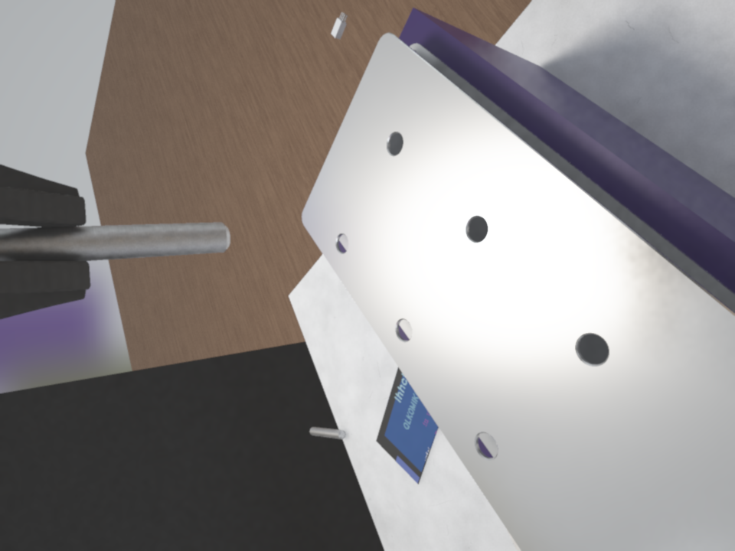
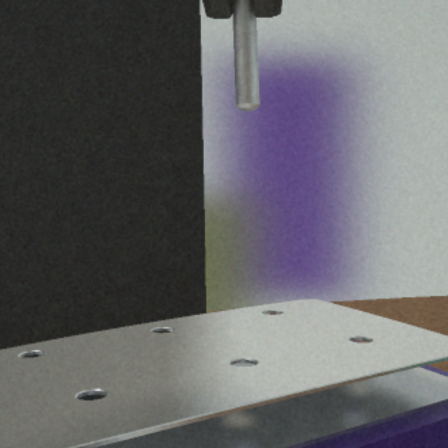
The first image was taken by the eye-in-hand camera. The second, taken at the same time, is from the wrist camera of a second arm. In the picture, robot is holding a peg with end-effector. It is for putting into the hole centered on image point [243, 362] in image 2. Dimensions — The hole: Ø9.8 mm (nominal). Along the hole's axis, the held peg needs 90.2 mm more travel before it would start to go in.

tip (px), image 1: (226, 237)
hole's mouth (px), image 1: (476, 229)
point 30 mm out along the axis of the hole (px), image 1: (423, 228)
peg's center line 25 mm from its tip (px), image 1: (131, 241)
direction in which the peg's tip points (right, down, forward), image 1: [0.83, -0.09, 0.55]
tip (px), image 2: (247, 109)
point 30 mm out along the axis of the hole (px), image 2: (244, 279)
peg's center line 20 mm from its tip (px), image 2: (246, 58)
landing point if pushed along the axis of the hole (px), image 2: (249, 346)
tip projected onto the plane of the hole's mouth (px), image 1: (433, 237)
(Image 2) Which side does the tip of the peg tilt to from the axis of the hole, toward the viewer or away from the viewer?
toward
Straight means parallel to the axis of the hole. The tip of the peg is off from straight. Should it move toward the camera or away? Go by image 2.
away
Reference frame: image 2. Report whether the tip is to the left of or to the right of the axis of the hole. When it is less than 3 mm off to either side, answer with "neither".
neither
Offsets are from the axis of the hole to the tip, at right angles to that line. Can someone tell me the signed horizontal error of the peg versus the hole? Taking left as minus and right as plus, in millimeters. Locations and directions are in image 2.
+1.9 mm
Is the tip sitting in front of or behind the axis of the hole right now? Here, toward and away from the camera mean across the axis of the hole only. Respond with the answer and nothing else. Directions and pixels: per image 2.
behind
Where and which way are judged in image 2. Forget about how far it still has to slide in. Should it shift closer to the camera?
Yes
